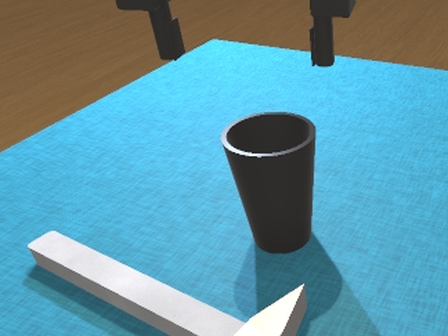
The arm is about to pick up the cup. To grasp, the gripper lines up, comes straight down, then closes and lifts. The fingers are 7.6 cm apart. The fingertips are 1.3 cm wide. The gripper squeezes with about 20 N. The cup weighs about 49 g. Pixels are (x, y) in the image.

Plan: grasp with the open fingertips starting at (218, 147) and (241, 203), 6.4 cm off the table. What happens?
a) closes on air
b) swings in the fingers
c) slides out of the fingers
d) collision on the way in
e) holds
c
